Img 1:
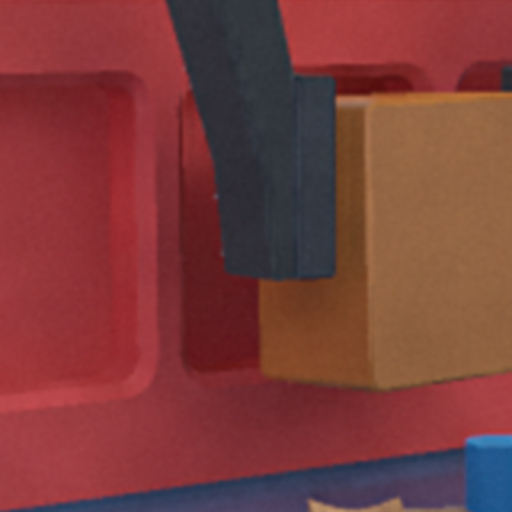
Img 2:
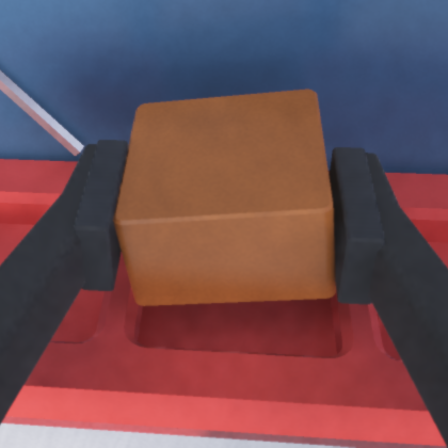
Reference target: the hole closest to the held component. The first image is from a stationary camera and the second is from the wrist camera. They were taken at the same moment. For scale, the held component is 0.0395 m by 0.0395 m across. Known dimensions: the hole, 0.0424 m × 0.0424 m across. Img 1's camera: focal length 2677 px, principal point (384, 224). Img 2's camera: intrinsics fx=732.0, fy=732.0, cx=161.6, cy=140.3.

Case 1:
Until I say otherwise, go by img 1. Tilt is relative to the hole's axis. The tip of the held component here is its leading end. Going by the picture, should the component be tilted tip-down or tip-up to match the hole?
tip-up
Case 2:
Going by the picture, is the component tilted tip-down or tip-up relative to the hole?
tip-down
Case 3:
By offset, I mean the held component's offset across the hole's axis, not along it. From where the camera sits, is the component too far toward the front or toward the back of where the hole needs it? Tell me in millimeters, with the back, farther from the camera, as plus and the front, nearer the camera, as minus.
+1 mm
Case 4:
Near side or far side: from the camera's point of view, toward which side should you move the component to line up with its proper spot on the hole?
Near side
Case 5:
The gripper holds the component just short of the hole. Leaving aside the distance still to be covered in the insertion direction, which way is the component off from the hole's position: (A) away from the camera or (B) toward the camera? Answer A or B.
A
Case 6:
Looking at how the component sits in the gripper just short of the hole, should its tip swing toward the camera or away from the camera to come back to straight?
Its tip should swing 7.5° away from the camera.
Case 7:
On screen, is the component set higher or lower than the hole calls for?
lower
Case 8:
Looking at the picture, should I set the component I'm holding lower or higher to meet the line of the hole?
higher
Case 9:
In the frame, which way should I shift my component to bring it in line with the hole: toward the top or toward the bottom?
top
